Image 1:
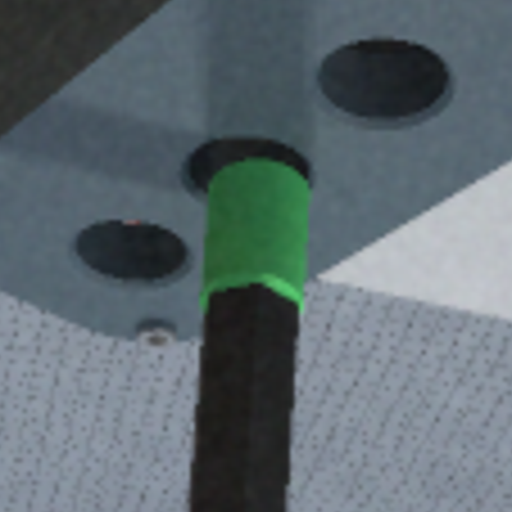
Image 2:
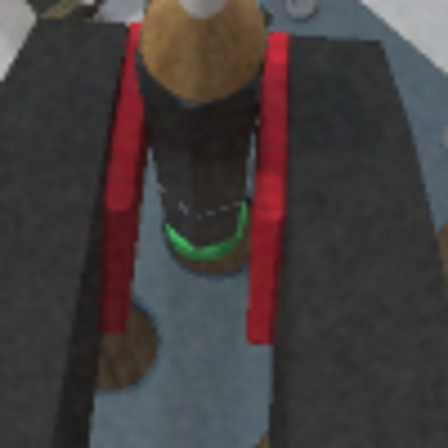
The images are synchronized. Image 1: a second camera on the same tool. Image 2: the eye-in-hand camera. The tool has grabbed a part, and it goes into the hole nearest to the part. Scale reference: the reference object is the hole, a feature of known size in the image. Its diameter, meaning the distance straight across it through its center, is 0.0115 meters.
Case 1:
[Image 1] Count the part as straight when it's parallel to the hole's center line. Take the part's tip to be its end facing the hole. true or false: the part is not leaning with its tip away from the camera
false
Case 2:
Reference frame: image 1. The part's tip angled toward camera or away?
away
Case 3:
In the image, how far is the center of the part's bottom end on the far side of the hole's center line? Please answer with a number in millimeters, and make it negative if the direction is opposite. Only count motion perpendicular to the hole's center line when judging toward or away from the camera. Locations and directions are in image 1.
0
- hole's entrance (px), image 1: [247, 177]
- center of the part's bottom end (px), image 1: [259, 184]
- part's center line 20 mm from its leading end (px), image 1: [247, 361]
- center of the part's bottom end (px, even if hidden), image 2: [204, 221]
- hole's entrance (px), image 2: [214, 226]
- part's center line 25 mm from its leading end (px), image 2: [204, 200]
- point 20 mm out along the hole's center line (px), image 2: [215, 197]
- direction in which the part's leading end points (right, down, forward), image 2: [0.01, 0.28, 0.96]
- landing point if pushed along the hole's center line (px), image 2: [204, 222]
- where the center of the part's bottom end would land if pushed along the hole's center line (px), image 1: [260, 180]
